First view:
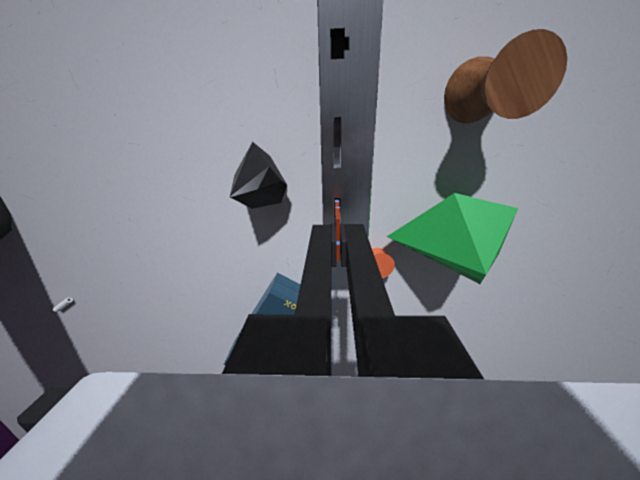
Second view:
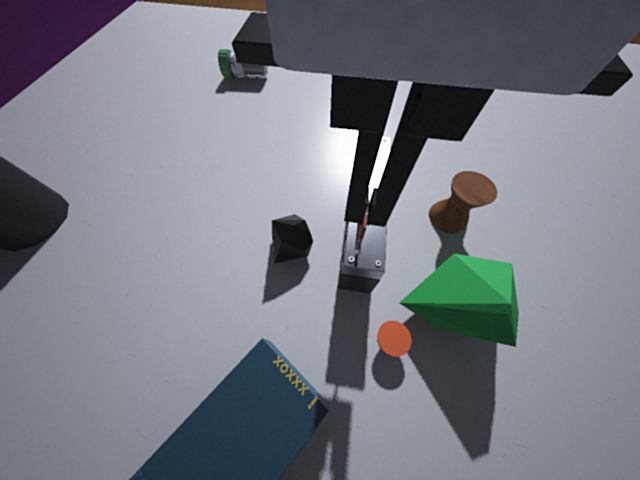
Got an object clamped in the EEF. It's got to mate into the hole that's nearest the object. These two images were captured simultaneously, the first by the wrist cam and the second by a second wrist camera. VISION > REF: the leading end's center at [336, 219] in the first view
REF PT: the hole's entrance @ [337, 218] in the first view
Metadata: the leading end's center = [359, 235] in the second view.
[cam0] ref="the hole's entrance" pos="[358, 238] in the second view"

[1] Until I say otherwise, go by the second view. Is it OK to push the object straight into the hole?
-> Yes. It's lined up and straight, so push it straight in.
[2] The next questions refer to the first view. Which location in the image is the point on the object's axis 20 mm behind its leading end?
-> [337, 231]
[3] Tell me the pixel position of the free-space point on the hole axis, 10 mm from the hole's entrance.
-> [337, 223]
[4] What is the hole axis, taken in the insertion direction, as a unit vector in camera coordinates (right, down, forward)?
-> [0.04, -0.42, 0.91]
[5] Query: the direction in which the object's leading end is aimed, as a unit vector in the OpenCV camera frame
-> [0.05, -0.42, 0.91]
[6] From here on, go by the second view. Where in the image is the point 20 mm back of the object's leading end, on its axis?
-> [363, 221]
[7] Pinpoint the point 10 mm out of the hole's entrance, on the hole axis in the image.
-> [360, 231]
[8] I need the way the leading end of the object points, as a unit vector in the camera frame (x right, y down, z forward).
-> [0.01, 0.45, 0.89]
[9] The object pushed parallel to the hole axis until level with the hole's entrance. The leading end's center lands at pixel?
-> [358, 237]
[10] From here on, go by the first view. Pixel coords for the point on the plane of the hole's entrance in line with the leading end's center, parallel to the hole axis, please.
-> [336, 217]
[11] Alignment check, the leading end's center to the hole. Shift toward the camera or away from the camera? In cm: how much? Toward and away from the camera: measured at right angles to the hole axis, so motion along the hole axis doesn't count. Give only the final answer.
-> 0.05 cm away
